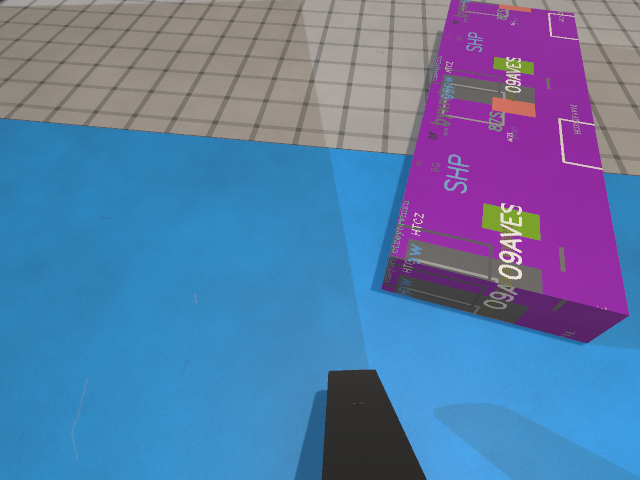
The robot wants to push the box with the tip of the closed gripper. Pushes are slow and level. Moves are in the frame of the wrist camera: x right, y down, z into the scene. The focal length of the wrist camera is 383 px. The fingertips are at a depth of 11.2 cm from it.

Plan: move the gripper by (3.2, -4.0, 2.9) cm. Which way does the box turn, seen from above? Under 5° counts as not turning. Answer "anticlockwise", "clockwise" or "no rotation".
no rotation

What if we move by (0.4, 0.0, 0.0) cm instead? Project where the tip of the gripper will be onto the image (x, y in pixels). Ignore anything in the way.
(365, 375)

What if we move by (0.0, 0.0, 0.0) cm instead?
(351, 375)
